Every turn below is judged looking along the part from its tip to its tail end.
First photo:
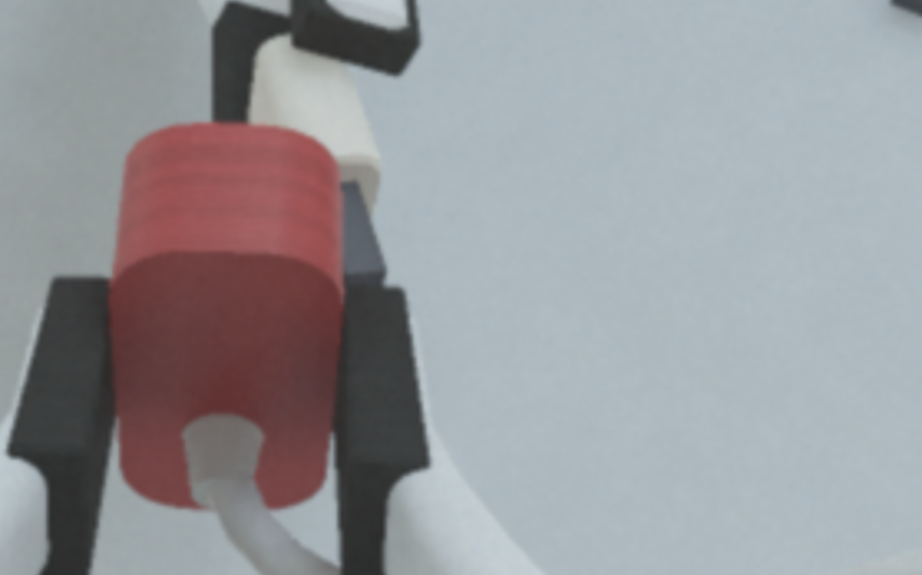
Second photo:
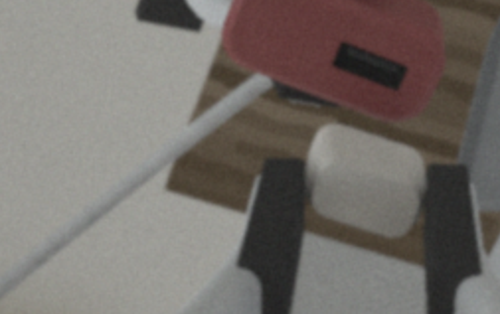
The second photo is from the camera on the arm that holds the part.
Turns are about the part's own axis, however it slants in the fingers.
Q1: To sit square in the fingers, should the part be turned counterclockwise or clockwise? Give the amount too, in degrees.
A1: 17° clockwise
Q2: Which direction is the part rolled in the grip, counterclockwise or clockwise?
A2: Counterclockwise
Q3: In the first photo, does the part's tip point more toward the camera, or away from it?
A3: Toward
